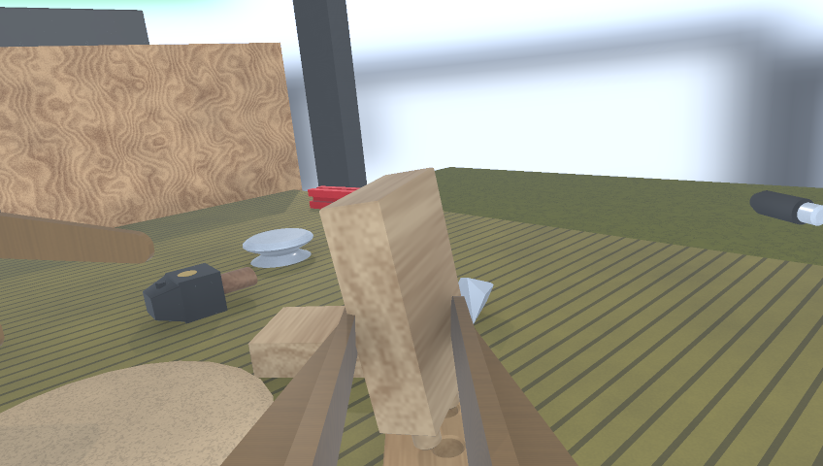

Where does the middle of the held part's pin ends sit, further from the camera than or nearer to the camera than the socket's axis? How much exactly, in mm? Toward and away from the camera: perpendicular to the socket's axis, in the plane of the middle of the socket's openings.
nearer, 0.6 mm
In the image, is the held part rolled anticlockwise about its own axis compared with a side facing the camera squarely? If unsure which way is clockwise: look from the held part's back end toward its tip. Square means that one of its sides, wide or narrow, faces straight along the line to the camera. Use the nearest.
no
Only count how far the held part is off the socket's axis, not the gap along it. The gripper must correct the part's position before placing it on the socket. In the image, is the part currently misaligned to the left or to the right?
To the left
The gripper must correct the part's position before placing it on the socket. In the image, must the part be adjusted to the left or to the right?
To the right
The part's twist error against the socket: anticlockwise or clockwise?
The twist error is clockwise.
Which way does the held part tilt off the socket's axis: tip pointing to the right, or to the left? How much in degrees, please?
right, 7°
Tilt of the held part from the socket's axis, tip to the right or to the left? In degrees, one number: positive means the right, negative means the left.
7
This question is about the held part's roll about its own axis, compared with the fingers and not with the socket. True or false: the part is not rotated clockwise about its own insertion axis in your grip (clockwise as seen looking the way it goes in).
False
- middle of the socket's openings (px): (446, 426)
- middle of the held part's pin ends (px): (438, 421)
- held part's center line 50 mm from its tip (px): (399, 259)
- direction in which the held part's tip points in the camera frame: [0.22, 0.94, 0.24]
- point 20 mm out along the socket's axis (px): (440, 364)
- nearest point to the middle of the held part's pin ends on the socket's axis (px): (445, 419)
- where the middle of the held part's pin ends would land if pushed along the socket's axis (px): (438, 428)
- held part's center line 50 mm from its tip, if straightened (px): (423, 256)
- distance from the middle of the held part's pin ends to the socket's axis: 2.2 mm
